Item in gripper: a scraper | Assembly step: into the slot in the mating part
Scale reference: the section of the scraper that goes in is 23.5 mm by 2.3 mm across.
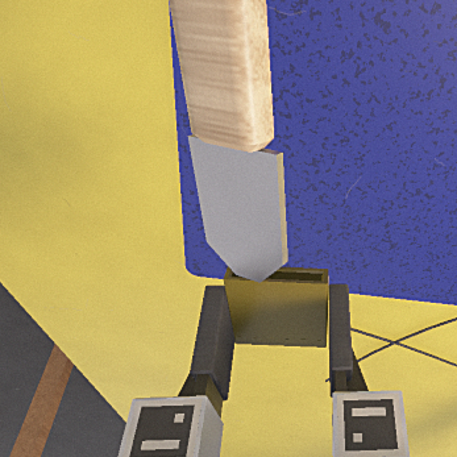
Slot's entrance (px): [277, 273]
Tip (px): [249, 277]
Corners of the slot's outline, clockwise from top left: [233, 267], [322, 272], [321, 280], [230, 275]
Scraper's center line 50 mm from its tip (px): [224, 61]
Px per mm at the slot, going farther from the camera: 2.1
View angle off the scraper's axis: 57.8°
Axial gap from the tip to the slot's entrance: 1.5 mm
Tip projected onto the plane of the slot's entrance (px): [250, 282]
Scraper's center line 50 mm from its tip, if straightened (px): [220, 64]

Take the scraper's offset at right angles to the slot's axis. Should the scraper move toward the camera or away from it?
away

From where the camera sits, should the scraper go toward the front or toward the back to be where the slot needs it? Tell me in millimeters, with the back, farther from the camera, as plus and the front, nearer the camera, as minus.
+2.7 mm

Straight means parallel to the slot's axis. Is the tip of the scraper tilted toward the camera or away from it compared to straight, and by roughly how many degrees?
Toward the camera, 4.1°

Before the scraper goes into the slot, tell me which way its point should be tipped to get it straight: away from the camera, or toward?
Away

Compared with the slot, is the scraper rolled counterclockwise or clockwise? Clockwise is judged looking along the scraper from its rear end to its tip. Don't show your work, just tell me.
Clockwise

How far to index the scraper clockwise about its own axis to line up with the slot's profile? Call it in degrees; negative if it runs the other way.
-25.1
